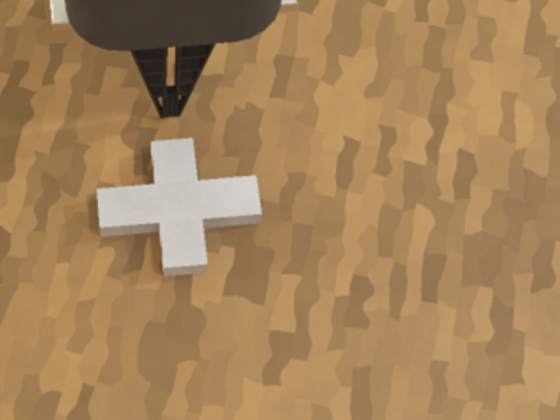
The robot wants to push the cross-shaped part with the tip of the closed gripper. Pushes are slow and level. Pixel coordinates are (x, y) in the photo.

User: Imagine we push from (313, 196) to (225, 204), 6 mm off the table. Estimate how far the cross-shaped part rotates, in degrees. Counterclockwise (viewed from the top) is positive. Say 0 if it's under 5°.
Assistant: 0

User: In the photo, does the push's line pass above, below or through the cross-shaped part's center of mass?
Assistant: Through it

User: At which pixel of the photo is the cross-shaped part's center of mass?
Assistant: (178, 206)
